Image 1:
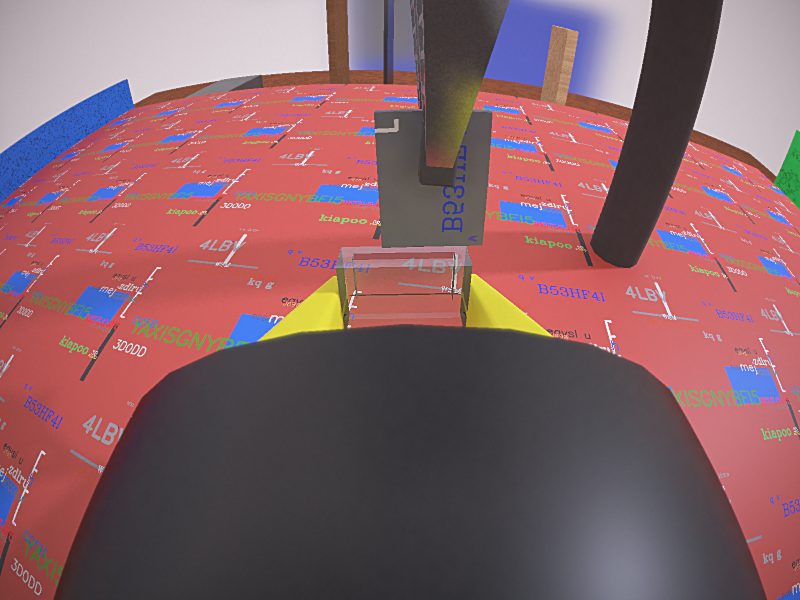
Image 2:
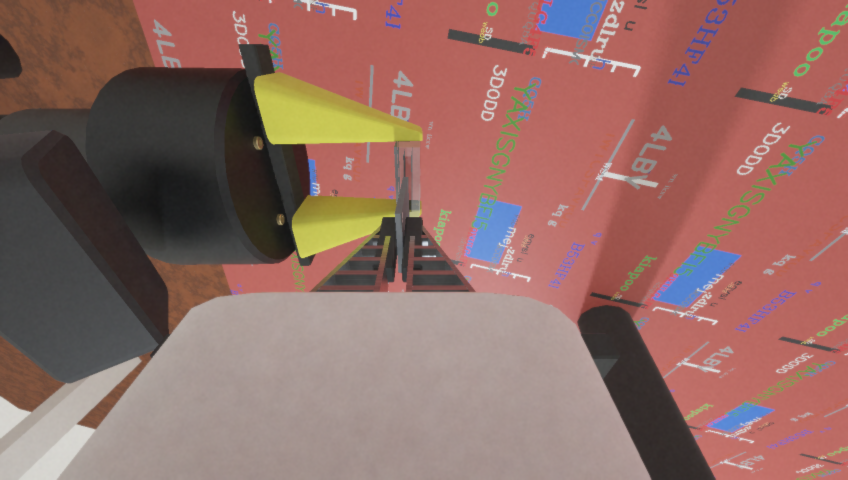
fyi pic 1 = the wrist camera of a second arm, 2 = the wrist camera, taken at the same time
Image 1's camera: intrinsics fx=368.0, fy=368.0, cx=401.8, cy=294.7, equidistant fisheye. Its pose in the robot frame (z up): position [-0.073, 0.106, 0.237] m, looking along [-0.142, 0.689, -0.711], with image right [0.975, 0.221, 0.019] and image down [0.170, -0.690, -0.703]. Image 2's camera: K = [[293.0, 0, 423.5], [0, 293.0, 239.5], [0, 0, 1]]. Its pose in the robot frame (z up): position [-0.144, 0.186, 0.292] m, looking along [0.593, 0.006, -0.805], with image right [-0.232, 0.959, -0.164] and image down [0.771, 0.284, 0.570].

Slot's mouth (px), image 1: (403, 255)
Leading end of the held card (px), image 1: (432, 244)
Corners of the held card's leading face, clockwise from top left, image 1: (382, 244), (480, 241), (482, 245), (381, 248)
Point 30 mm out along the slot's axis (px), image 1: (401, 132)
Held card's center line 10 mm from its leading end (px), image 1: (432, 206)
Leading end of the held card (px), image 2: (406, 203)
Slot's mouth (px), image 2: (407, 185)
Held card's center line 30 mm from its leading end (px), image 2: (400, 242)
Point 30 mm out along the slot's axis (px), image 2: (403, 221)
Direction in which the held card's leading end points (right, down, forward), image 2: [0.02, -0.54, 0.84]
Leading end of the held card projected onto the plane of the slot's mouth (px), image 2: (407, 200)
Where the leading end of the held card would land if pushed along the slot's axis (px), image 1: (431, 256)
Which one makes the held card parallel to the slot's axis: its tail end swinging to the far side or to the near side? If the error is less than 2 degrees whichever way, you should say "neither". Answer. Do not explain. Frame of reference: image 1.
neither
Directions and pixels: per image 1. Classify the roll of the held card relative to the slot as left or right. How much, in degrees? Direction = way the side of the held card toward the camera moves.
Right, 1 degree
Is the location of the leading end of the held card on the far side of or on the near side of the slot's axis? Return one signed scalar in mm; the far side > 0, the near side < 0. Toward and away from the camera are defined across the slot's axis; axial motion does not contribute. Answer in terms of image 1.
-0.1
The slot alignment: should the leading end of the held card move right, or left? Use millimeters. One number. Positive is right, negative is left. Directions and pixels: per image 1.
-6.8
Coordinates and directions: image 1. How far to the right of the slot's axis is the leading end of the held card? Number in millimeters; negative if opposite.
6.8
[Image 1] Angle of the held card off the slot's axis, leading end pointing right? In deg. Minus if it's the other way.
1
